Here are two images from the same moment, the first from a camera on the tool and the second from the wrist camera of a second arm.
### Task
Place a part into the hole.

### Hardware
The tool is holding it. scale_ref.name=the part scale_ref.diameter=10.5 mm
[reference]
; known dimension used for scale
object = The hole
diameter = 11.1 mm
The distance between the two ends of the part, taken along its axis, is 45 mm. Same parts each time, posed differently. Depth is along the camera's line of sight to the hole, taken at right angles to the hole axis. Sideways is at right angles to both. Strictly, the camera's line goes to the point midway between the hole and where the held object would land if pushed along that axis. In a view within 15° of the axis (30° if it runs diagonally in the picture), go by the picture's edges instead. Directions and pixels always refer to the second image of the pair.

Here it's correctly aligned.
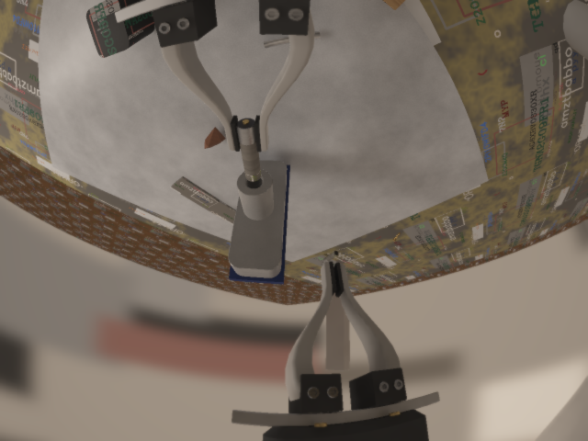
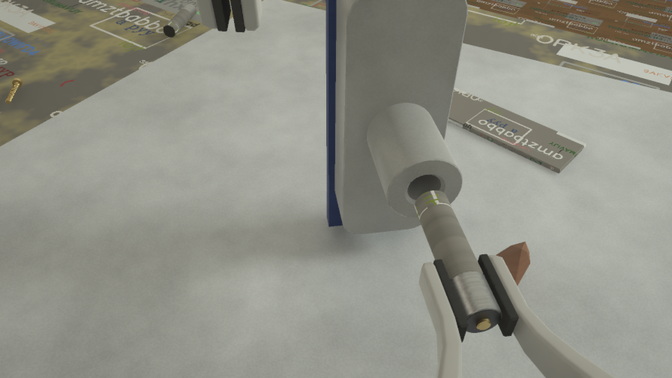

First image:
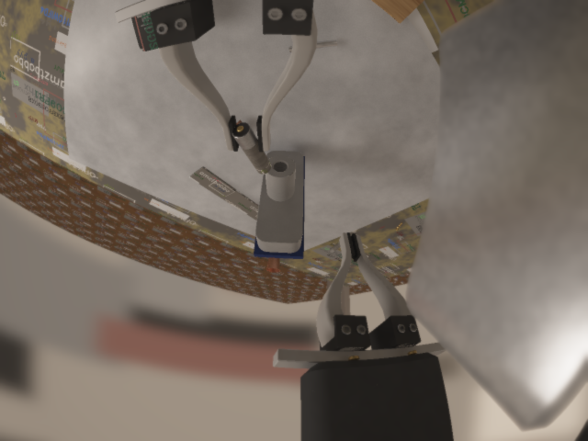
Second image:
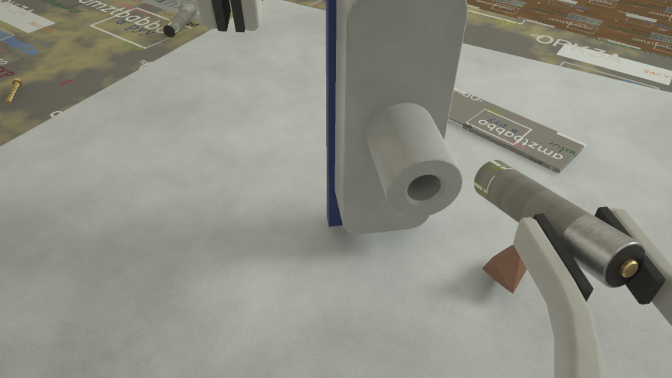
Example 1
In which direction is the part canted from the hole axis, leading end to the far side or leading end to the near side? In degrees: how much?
8° to the far side
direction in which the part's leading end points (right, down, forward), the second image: [-0.34, -0.41, 0.84]

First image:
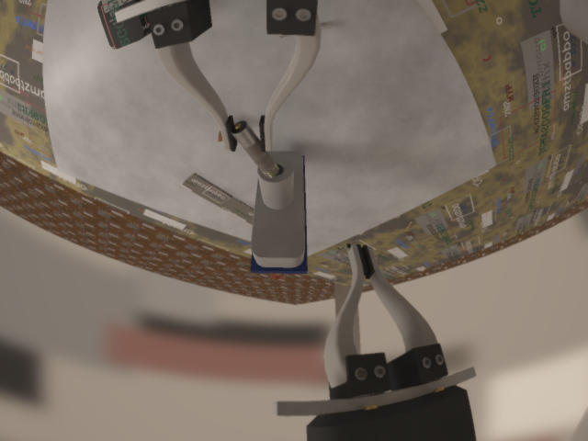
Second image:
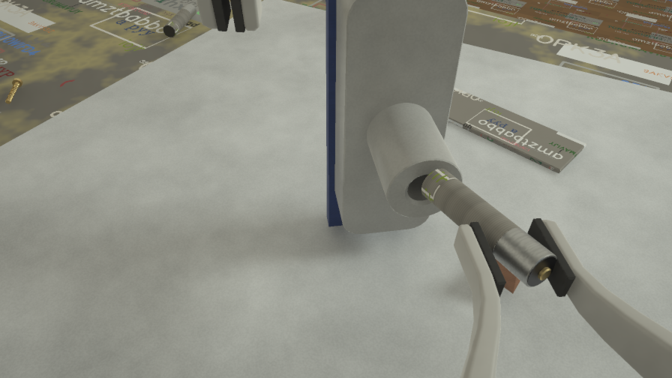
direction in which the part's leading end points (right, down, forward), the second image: [-0.48, -0.52, 0.71]

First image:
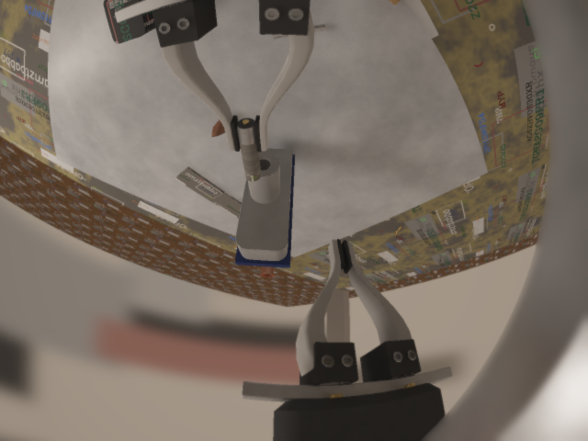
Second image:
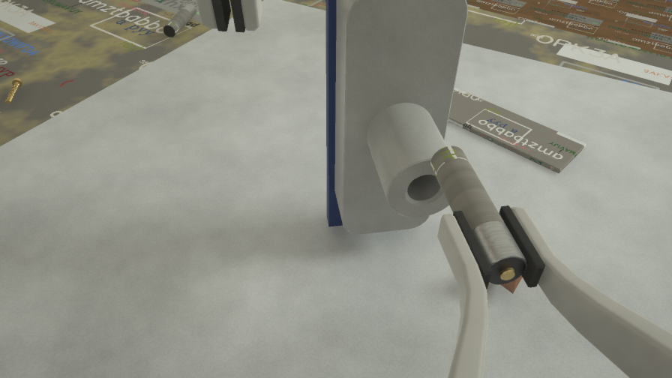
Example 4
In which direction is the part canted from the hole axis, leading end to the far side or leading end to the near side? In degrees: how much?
0°
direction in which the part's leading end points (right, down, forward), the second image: [-0.15, -0.65, 0.75]
